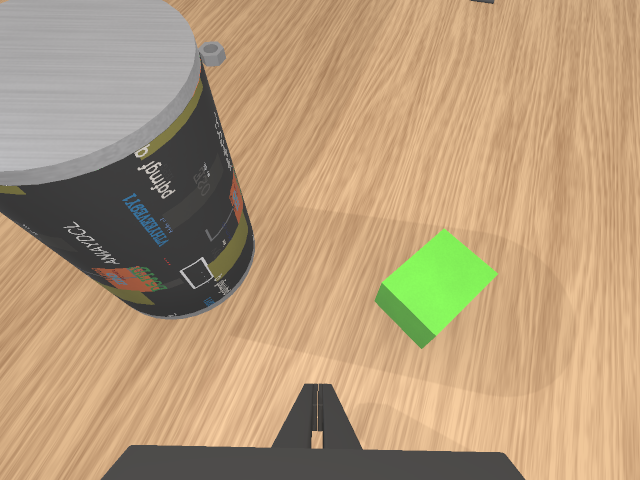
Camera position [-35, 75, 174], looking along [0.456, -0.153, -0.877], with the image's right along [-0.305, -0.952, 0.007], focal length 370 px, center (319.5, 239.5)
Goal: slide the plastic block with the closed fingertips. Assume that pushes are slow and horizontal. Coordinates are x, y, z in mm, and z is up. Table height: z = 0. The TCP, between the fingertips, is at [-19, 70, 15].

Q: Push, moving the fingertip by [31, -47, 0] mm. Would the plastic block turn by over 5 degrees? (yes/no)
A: yes

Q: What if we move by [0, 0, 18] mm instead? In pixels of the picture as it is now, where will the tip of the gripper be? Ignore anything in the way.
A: [318, 389]
